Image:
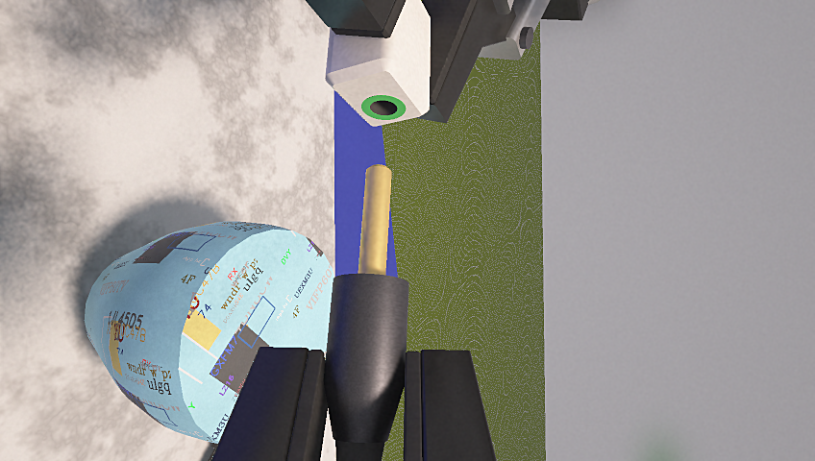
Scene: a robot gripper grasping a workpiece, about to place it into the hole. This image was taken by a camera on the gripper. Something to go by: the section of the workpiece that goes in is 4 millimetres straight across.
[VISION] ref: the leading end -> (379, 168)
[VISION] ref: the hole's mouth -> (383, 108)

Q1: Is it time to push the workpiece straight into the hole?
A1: Yes. It's lined up and straight, so push it straight in.
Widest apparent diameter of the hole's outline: 28 px
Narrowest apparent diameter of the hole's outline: 15 px
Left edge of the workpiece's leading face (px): (370, 167)
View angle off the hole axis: 58 deg
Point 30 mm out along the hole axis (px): (374, 290)
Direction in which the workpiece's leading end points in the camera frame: [0.04, -0.95, 0.31]
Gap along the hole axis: 10.8 mm
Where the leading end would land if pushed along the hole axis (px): (382, 107)
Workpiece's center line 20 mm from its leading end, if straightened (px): (372, 296)
